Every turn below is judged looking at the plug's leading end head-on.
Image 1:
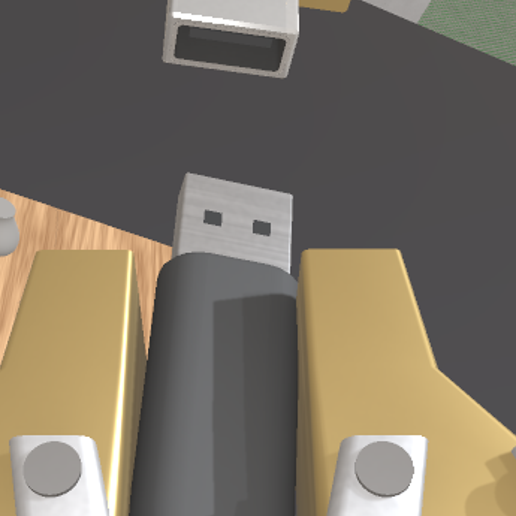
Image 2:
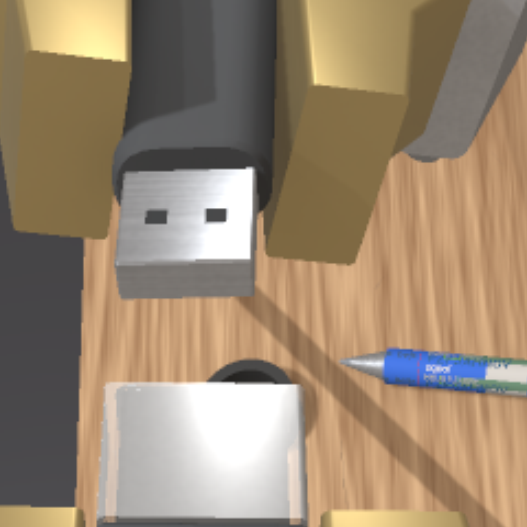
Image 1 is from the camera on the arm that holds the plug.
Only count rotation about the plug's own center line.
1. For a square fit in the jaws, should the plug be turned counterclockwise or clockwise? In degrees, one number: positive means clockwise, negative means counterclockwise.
+13.5

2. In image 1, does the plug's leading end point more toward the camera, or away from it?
Away
